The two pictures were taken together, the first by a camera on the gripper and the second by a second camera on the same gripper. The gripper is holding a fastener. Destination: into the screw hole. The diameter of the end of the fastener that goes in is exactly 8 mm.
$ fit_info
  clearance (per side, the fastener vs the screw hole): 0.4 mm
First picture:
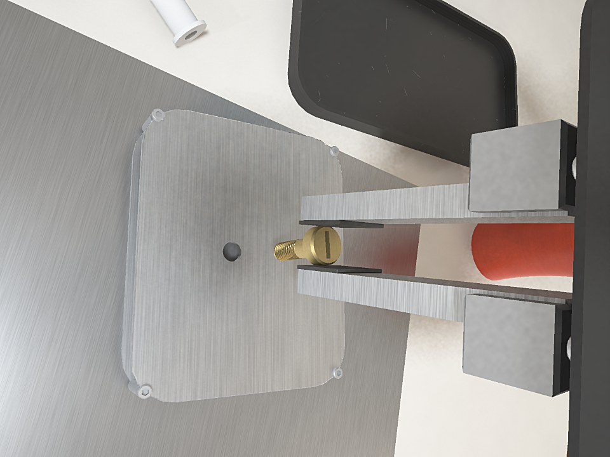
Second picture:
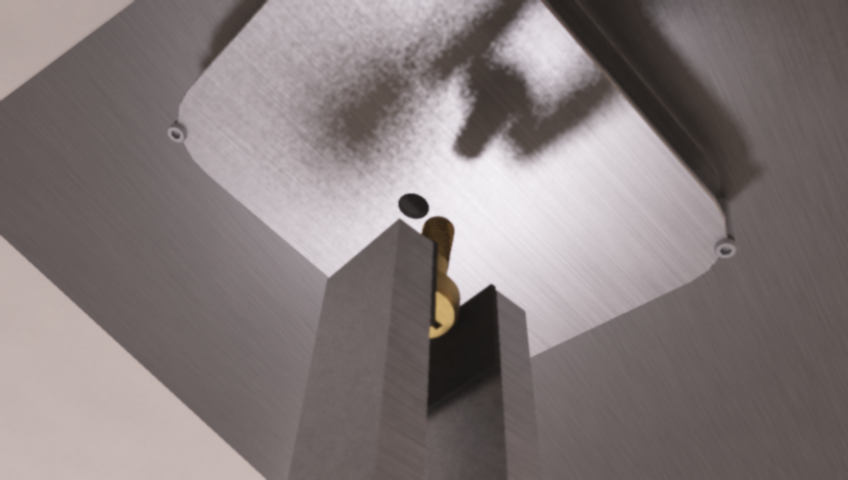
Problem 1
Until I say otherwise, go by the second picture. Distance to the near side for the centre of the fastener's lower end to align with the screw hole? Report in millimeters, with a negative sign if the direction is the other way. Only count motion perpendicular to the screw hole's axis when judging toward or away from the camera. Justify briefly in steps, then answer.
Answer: The second picture: leading end at [439, 228], screw hole at [413, 206]
The first picture: leading end at [280, 251], screw hole at [232, 251]
Let g be the gap along the axis, d the offset away from the second picture's camera, and s the offset to the right in the second picture
s ≈ 7.9 mm
In the second picture it looks 2.8 mm out along the axis: 0.63 g + 0.78 d - 0.02 s = 2.8
In the first picture it looks 19.8 mm out along the axis: 0.4 g - 0.89 d + 0.21 s = 19.8
Solving: g = 19.2 mm, d = -11.7 mm
=> -11.7

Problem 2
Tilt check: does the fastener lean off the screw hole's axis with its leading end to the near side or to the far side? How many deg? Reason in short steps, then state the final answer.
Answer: Leading end at [439, 228]
10 mm back along its center line: [433, 253]
If it were straight, that would be at [430, 255]
The difference has a component of 2.9 px to the near side
At about 3.3 px/mm, that's 2.9 / 3.3 = 0.9 mm
Its back end leans asin(0.9 / 10) = 5° that way, so its leading end points to the far side
=> Far side, 5°
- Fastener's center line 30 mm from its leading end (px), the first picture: [326, 245]
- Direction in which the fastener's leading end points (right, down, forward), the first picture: [-0.61, 0.12, 0.78]
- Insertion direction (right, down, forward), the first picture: [-0.53, 0.14, 0.84]
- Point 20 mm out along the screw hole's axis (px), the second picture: [395, 254]
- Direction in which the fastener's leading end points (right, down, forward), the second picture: [0.14, -0.57, 0.81]
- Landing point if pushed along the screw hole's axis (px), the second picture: [454, 182]
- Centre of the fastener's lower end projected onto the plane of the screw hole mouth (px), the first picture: [260, 255]

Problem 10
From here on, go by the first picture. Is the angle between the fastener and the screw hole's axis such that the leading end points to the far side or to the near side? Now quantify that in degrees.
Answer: Near side, 6°

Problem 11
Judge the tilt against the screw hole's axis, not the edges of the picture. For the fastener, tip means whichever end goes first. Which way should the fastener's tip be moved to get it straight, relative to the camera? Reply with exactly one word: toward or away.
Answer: away
